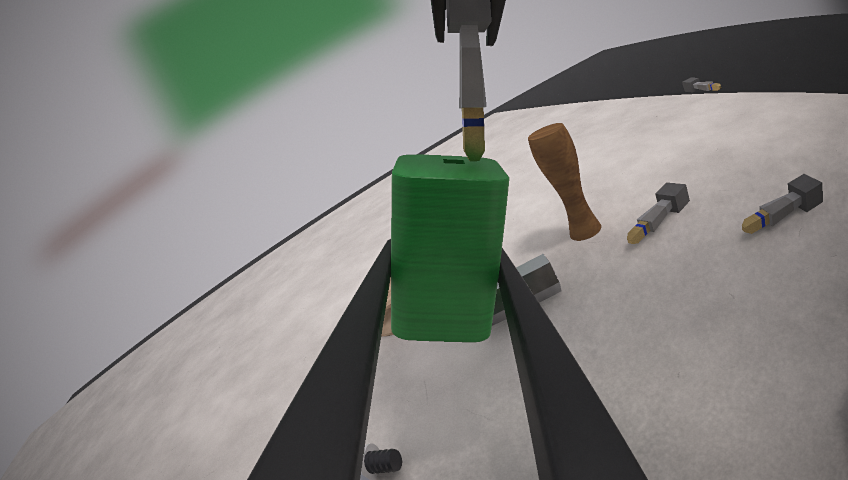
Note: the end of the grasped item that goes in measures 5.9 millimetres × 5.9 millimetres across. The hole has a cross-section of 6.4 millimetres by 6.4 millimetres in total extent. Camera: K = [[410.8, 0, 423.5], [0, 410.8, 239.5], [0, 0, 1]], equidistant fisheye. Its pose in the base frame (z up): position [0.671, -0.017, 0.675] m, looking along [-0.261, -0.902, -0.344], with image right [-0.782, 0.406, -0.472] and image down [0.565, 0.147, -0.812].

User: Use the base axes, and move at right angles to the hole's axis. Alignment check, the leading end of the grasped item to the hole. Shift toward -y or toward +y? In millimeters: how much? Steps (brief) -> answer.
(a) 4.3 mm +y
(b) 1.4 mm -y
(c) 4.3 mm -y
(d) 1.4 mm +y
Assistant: Move to the right ≈ -6.1 mm, along [-0.71, 0.49, -0.50]
Move further from the camera ≈ 1.6 mm, along [-0.53, -0.84, -0.06]
y: -6.1 × 0.49 + 1.6 × -0.84 = -4.3 mm
So: c

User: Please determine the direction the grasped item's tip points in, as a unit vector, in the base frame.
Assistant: [0.43, -0.10, -0.90]

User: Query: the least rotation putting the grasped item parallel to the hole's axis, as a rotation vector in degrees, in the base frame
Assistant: [-7, -2, -3]

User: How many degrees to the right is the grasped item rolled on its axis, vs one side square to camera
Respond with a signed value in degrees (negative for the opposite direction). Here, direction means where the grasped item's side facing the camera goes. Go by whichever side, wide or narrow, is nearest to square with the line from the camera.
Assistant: 6

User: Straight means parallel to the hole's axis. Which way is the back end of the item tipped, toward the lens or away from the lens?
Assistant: Away from the lens

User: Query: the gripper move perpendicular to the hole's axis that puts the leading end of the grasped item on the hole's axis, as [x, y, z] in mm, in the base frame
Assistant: [3.5, -4.3, 2.9]

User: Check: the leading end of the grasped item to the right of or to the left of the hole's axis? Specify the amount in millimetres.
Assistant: right, 6.1 mm

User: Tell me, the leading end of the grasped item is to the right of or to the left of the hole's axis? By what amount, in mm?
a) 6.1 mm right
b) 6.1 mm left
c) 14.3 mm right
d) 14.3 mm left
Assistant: a

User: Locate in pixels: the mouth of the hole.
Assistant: (453, 161)

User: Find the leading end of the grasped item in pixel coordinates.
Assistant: (474, 160)

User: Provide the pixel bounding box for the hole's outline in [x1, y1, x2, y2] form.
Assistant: [443, 159, 465, 164]

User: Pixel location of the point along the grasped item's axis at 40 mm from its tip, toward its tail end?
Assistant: (468, 28)

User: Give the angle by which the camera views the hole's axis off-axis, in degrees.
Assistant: 79 deg

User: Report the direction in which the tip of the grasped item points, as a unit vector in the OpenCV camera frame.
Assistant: [0.05, 0.96, 0.29]

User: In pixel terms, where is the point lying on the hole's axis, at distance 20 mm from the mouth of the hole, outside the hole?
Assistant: (457, 95)

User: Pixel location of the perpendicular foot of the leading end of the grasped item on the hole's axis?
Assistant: (454, 158)

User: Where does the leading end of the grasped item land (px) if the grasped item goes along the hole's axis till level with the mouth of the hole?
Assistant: (474, 163)

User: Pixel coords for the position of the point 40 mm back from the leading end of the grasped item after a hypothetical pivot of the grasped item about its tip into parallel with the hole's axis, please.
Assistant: (481, 26)

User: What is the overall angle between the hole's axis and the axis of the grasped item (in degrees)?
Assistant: 7 deg
